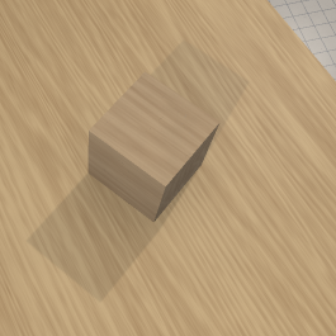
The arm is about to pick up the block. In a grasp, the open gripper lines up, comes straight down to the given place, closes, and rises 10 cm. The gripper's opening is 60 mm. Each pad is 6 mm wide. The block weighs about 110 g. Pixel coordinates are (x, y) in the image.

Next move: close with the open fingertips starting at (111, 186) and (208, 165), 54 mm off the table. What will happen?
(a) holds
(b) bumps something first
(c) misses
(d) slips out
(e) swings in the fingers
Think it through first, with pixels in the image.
Way in: clear.
The fingers overlap it by 6 mm from their tips.
They meet a corner or a slope.
That's too steep for friction to hold.
Answer: d
